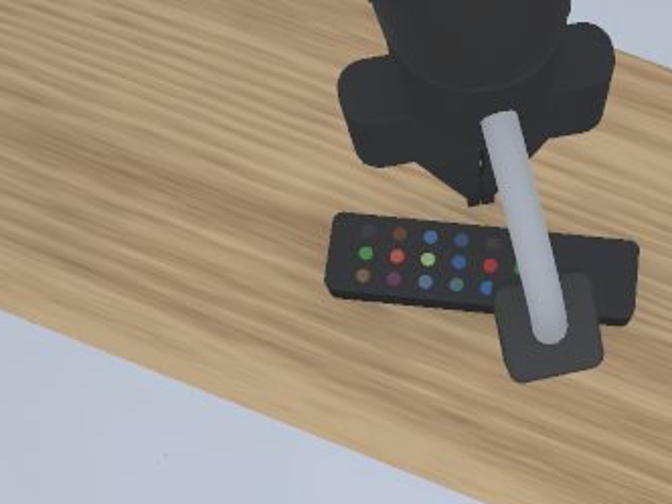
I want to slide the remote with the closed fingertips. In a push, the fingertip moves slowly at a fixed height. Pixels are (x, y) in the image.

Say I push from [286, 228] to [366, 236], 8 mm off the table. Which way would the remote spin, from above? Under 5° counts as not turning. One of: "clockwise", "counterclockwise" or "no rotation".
no rotation
